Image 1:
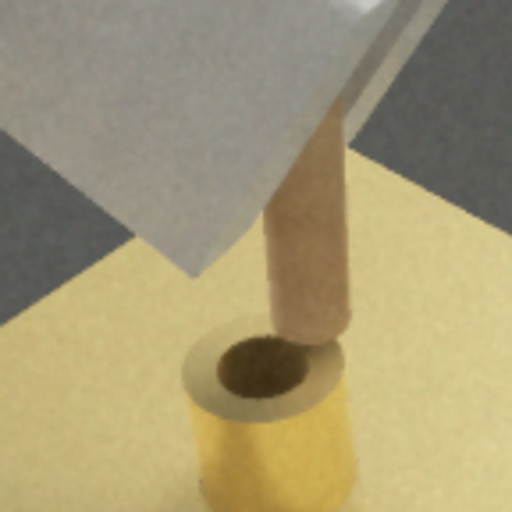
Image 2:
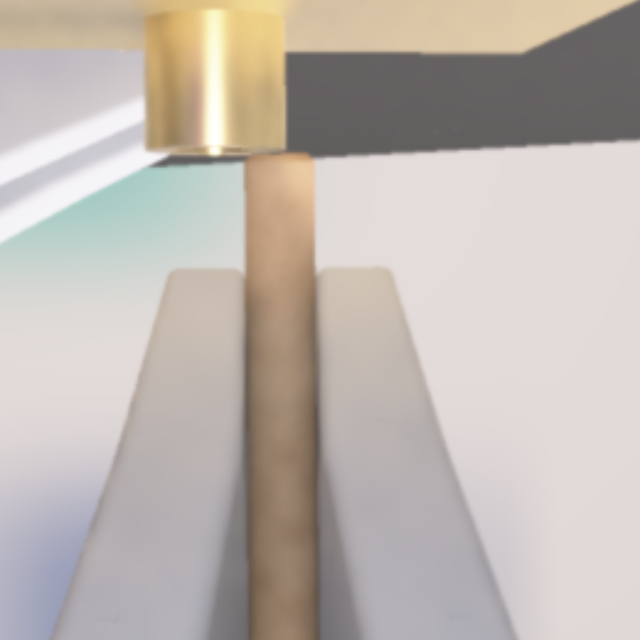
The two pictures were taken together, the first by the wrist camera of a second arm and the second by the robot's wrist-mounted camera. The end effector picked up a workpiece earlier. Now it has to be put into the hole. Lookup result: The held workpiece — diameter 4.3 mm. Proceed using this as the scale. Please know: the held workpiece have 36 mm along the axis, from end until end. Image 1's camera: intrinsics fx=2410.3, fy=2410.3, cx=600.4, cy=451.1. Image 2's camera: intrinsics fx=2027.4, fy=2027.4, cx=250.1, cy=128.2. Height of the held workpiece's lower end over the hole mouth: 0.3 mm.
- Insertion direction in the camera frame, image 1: [0.01, 0.71, 0.71]

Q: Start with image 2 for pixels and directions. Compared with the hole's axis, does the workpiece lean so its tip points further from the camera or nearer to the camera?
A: Nearer

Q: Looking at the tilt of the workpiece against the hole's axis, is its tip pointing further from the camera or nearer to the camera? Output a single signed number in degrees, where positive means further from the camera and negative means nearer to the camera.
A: -3
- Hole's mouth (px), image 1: (263, 366)

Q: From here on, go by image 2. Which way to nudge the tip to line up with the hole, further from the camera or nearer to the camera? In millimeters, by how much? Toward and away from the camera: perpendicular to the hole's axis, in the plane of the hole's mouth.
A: 0 mm
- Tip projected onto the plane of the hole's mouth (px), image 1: (311, 326)
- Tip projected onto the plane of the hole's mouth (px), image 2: (279, 150)
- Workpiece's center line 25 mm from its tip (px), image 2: (283, 565)
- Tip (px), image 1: (311, 322)
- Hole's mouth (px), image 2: (214, 150)
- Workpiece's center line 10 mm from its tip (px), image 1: (302, 179)
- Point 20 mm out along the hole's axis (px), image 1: (217, 54)
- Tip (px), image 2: (279, 154)
